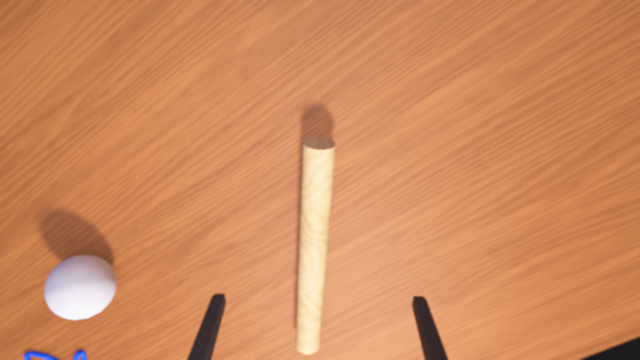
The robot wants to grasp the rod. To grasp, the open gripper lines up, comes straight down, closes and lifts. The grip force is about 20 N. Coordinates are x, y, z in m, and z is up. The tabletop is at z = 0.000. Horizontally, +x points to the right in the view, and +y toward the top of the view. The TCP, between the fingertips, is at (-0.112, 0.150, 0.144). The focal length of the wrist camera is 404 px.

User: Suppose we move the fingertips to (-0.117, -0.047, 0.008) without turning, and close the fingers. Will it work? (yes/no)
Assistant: no

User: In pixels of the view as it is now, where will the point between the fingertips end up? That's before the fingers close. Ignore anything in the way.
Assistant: (314, 349)

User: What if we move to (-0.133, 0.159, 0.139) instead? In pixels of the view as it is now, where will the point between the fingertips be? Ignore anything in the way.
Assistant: (255, 266)

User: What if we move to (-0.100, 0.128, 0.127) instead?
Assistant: (351, 307)

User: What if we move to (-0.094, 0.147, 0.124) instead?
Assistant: (368, 265)

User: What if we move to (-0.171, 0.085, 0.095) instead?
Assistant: (205, 320)
